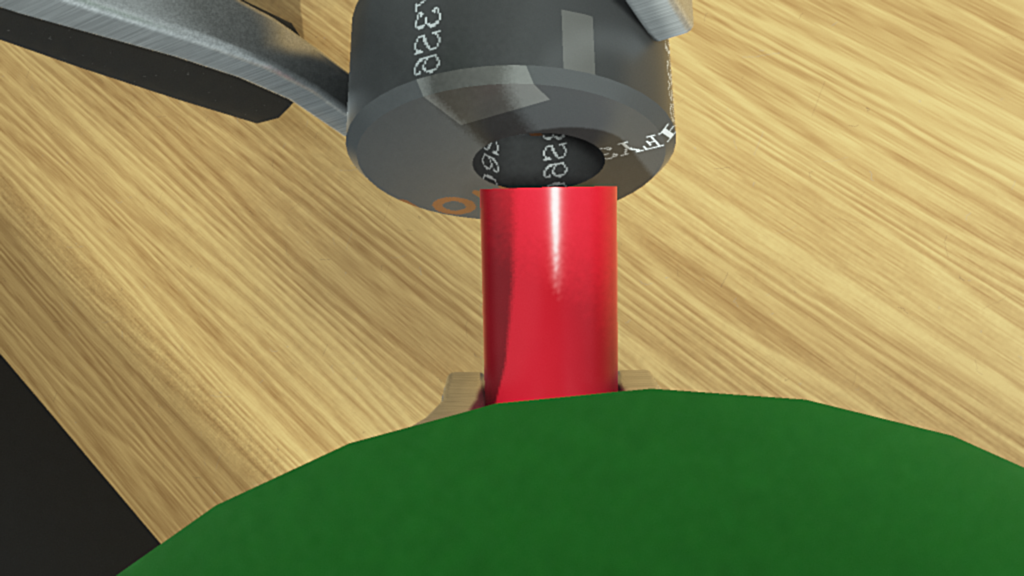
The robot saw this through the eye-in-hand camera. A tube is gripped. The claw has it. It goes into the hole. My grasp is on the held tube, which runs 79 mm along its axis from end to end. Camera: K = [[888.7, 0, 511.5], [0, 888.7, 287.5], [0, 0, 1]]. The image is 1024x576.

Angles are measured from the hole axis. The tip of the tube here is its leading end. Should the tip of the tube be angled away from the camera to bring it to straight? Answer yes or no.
yes
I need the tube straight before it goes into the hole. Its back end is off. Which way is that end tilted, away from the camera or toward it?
Away from the camera.
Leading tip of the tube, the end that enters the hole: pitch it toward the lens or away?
Away
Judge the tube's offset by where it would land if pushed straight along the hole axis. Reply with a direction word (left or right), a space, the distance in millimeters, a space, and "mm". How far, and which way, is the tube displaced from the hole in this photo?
right 2 mm
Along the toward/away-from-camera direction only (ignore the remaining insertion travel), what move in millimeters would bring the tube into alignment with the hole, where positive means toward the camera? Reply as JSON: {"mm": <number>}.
{"mm": -5}
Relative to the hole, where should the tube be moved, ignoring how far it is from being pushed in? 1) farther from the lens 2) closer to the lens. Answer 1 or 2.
1
